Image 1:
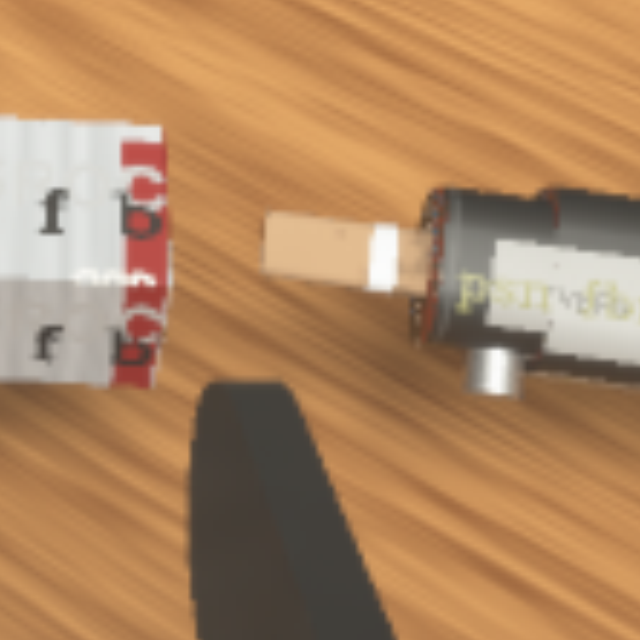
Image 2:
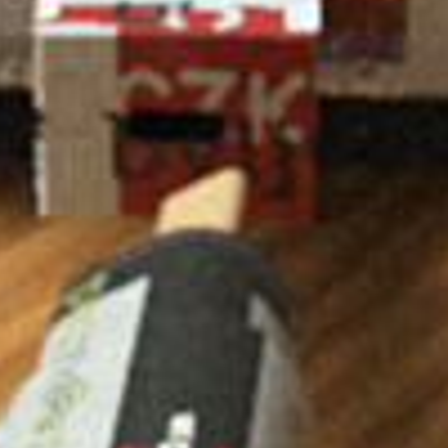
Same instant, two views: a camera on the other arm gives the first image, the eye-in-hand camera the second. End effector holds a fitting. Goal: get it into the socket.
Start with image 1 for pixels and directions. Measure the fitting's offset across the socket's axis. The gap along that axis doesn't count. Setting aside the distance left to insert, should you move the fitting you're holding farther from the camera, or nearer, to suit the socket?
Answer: Nearer
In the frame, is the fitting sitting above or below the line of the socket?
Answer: Above
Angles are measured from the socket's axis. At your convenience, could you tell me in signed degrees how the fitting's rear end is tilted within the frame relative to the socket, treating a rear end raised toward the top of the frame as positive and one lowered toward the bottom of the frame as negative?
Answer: -5°
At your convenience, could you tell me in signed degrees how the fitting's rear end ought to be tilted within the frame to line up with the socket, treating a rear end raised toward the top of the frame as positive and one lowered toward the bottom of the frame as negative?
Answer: +5°
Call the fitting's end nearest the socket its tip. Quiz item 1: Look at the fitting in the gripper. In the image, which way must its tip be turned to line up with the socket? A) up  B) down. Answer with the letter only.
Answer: B
